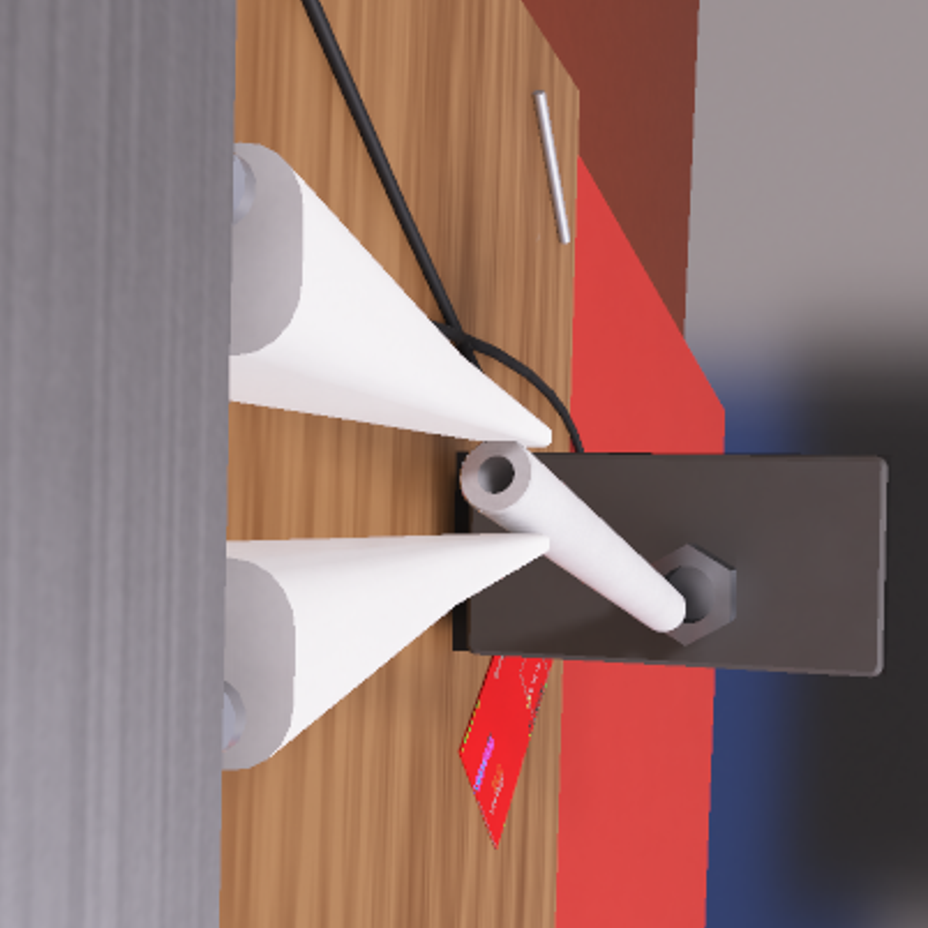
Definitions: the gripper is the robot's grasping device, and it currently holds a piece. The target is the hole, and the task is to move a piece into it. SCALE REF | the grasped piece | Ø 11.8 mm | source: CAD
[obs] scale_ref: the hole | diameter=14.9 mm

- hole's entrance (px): [686, 595]
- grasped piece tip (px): [663, 608]
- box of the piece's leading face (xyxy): [640, 586, 685, 631]
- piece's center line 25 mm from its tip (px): [642, 592]
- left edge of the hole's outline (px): [658, 594]
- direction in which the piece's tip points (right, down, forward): [0.25, 0.23, 0.94]
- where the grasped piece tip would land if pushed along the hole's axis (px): [664, 608]

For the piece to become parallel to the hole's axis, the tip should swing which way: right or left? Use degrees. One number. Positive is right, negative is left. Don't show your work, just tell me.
-1

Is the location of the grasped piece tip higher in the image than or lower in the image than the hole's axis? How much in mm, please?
4 mm lower

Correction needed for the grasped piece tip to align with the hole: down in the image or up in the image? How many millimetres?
4 mm up

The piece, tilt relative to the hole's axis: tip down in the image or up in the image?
down

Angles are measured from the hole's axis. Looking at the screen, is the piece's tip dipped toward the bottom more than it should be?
Yes
